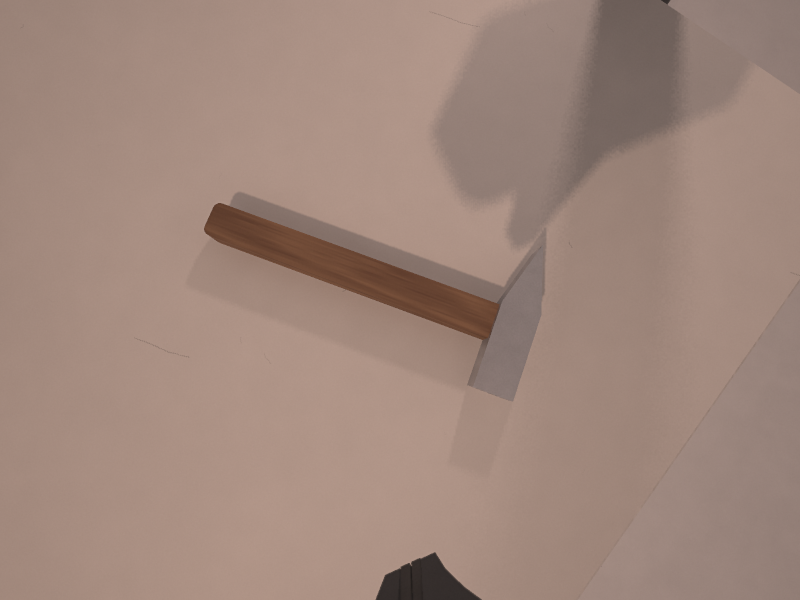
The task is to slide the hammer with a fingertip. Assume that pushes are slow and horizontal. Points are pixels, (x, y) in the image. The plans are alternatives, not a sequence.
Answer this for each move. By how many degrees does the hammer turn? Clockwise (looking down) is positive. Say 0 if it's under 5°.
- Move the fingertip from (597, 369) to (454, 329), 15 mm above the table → 35
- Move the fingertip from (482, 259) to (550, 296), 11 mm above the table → 31
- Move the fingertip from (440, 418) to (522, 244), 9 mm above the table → 49
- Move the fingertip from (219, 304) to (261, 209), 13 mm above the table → 12
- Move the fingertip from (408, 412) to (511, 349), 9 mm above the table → -33
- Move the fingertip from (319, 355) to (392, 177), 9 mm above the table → 42
